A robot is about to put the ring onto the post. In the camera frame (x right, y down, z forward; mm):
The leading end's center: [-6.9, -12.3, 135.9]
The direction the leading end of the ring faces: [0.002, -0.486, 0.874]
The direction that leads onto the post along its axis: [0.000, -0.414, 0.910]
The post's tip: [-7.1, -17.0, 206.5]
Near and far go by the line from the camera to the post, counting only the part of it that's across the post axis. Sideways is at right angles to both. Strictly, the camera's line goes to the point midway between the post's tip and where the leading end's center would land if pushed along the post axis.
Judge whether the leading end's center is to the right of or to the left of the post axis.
Left
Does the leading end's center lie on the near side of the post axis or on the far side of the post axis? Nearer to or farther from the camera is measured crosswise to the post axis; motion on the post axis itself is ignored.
Near side
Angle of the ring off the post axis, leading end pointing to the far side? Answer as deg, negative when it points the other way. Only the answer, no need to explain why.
-4.6
